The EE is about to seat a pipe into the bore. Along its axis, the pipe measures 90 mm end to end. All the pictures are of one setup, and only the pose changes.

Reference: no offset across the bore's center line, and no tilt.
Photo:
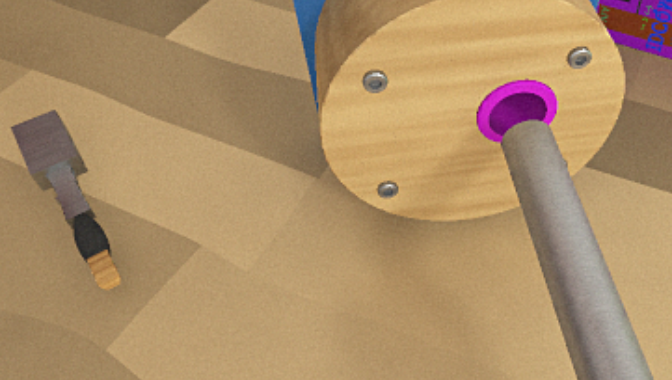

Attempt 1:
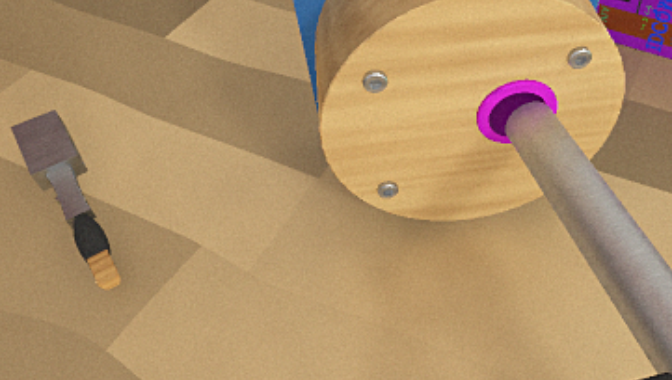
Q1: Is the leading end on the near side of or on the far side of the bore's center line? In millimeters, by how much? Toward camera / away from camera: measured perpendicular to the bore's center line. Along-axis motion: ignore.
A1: 2.0 mm to the far side
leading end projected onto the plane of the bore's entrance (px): (527, 118)
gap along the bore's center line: 1.6 mm
